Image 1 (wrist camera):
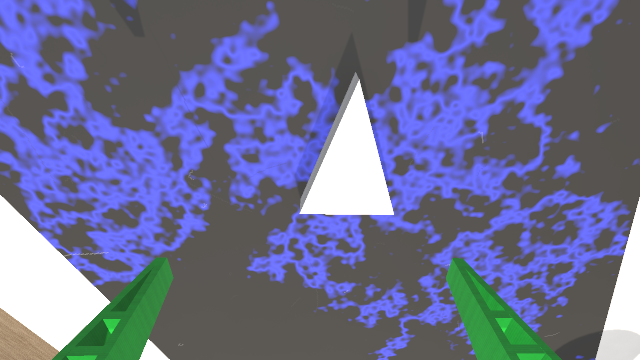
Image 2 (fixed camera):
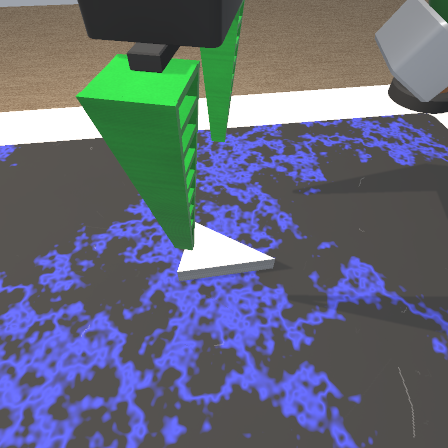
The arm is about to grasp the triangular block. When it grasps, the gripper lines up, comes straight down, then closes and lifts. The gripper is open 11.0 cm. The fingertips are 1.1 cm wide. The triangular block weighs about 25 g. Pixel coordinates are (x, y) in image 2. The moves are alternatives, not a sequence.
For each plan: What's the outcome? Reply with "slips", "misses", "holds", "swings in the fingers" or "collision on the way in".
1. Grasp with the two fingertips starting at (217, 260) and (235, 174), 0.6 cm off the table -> collision on the way in
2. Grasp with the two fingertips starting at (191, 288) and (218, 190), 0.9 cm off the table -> holds
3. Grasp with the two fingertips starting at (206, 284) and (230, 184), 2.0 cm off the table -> misses
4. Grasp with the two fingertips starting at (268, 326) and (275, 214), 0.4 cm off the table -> holds
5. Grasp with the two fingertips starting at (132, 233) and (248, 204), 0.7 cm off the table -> misses
